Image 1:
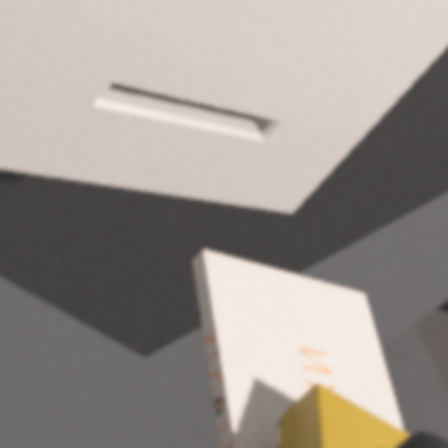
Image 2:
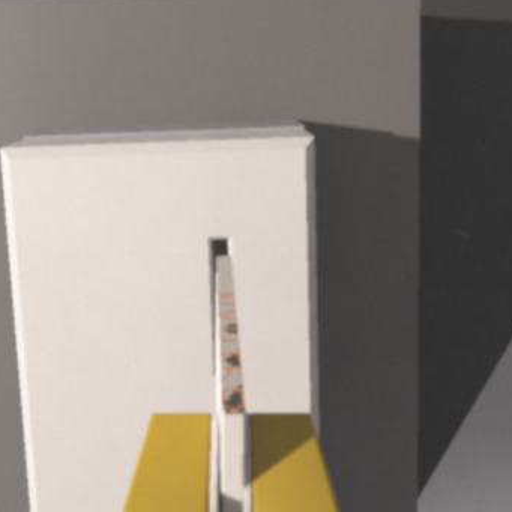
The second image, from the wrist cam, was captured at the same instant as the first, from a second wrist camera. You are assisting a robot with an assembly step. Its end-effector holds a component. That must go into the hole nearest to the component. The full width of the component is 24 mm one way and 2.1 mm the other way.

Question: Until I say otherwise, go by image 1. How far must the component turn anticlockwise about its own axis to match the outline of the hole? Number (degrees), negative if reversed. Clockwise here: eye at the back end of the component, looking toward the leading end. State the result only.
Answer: 2
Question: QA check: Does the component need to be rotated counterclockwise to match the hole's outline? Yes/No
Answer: Yes
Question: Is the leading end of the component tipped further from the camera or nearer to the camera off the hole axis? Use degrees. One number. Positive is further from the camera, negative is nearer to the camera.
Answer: 6
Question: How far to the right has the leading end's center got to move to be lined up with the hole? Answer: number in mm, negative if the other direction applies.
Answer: -3.7
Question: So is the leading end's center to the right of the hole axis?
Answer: Yes
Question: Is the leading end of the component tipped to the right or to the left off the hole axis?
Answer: Right
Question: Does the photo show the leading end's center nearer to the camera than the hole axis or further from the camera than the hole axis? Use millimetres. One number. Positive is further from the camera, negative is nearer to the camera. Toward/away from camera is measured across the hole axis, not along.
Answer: 4.0
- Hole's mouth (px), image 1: (193, 114)
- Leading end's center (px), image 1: (283, 276)
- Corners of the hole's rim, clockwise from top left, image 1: (113, 86), (274, 123), (262, 137), (100, 103)
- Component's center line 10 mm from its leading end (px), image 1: (299, 350)
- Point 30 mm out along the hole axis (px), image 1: (261, 311)
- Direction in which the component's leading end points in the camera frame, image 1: [-0.26, -0.68, 0.68]
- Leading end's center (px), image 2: (223, 334)
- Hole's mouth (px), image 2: (222, 307)
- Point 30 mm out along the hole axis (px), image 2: (224, 390)
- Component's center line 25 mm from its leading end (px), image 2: (230, 467)
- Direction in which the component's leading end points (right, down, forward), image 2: [-0.04, -0.28, 0.96]
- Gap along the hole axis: 24.7 mm
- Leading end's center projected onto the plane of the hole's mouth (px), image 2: (222, 277)
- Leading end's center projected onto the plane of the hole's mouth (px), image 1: (226, 122)
